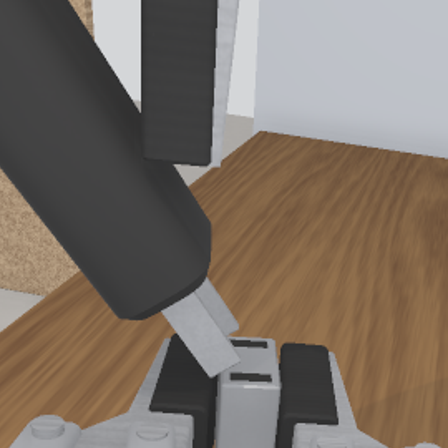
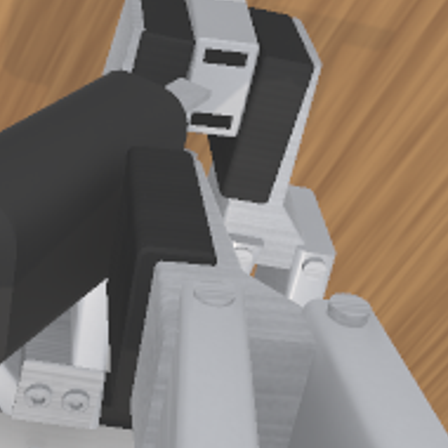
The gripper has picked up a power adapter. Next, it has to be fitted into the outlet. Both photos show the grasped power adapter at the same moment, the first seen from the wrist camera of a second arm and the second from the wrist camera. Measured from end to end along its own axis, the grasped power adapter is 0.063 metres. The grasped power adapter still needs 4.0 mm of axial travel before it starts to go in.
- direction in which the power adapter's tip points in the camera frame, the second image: [0.55, -0.41, 0.73]
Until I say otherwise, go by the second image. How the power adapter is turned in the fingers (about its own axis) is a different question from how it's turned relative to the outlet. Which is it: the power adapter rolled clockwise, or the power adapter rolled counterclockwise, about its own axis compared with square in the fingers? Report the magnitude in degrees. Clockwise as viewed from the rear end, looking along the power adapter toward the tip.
1 degree clockwise
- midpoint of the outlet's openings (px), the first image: (249, 359)
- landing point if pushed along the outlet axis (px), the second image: (187, 107)
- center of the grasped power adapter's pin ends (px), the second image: (189, 118)
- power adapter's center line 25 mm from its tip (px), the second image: (111, 171)
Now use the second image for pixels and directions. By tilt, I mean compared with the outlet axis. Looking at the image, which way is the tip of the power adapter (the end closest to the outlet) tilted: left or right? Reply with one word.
right
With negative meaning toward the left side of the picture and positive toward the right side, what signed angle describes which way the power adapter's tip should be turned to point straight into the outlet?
-32°
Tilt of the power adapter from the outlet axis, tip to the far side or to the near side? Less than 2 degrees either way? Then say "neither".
far side
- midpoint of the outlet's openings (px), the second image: (218, 89)
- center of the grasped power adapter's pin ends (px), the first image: (226, 351)
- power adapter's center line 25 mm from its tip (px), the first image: (144, 235)
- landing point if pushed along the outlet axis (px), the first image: (225, 370)
